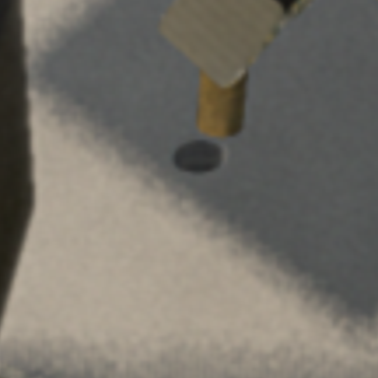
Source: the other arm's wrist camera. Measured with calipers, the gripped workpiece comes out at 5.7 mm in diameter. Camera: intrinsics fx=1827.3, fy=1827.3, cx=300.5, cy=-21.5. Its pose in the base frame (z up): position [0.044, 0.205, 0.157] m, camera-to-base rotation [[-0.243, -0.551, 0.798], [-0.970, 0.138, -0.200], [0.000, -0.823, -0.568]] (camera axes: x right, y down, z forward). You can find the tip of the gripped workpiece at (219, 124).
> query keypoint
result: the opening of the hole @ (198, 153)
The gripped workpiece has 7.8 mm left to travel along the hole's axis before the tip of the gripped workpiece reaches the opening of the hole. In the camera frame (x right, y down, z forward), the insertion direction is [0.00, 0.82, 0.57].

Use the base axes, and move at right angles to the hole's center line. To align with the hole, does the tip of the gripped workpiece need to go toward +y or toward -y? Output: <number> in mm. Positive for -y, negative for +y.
-2
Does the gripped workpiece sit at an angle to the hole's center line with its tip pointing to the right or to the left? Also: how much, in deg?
Left, 5 deg
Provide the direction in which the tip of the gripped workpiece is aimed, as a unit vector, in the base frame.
[-0.09, 0.11, -0.99]
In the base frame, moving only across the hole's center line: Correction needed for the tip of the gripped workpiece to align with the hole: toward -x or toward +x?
+x
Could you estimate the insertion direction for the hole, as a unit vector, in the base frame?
[0.00, 0.00, -1.00]
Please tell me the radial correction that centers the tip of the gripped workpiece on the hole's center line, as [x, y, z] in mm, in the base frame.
[4.5, 1.9, 0.0]
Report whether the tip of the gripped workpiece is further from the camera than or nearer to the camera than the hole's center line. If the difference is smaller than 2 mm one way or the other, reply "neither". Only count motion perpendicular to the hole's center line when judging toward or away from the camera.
Nearer
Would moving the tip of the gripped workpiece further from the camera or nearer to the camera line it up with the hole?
Further
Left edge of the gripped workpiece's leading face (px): (195, 123)
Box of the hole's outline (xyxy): [173, 136, 224, 169]
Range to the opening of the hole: 22.7 cm
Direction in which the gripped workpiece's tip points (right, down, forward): [-0.09, 0.88, 0.47]
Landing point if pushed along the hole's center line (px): (221, 173)
